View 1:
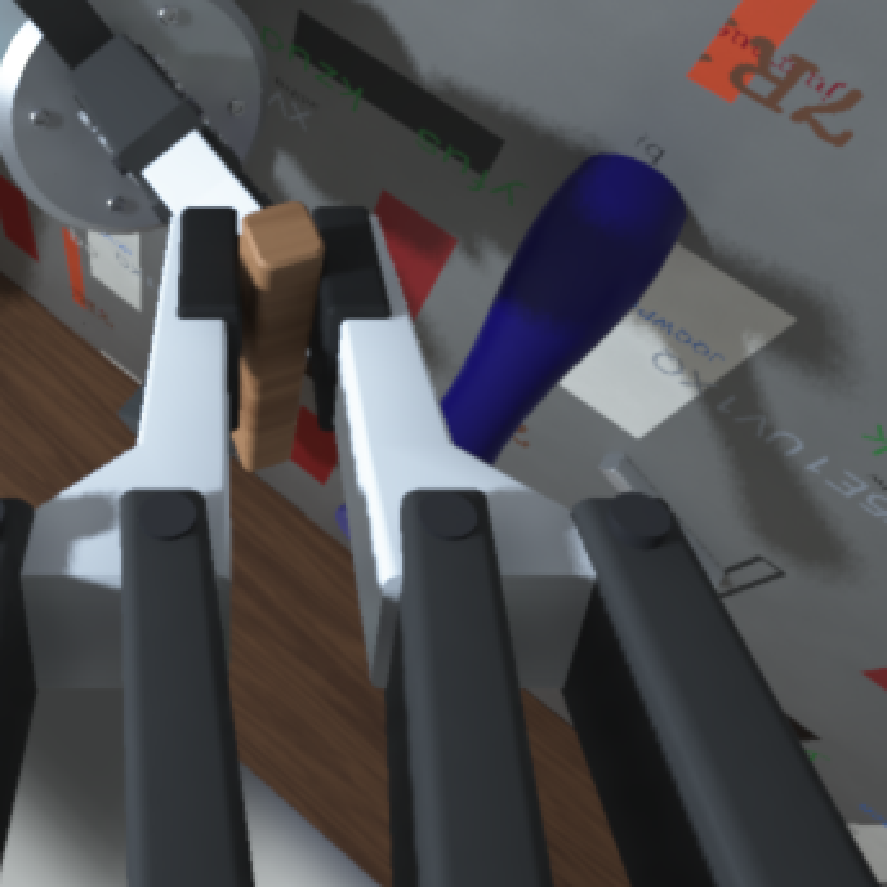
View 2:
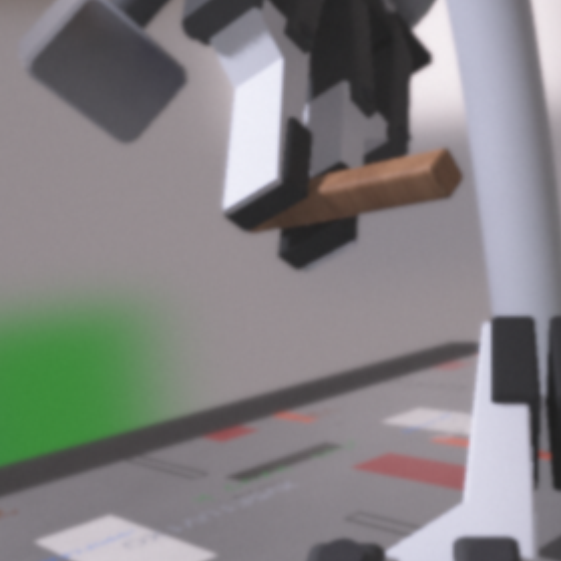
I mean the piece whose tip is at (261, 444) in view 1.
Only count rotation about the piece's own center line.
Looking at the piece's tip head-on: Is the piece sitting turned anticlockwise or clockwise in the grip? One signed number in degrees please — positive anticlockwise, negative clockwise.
-18.1
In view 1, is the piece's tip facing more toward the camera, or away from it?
away
